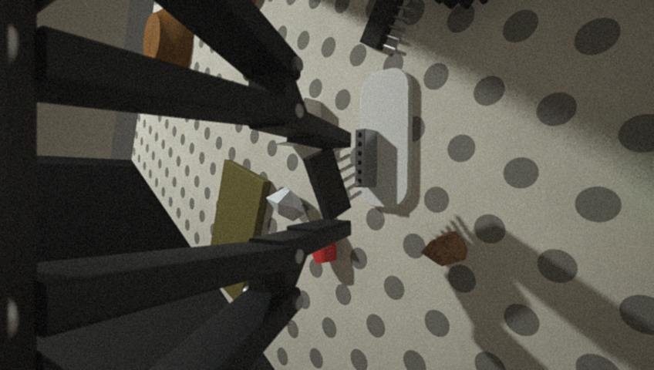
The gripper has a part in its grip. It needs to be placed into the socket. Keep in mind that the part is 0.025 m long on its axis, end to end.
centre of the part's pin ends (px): (353, 169)
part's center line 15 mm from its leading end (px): (332, 181)
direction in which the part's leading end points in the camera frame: [0.72, -0.41, 0.55]
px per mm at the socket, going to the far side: 1.4
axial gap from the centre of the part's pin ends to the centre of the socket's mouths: 12.9 mm
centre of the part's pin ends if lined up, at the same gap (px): (344, 156)
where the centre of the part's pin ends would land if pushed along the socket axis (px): (368, 170)
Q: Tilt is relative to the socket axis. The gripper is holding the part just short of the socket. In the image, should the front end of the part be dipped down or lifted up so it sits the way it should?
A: down
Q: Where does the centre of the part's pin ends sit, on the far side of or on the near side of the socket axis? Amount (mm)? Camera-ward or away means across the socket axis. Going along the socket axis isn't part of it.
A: 7.1 mm to the near side
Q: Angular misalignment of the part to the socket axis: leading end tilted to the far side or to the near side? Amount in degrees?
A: 6° to the near side
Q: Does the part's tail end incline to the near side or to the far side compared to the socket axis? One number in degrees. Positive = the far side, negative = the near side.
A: 6
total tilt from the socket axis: 26°
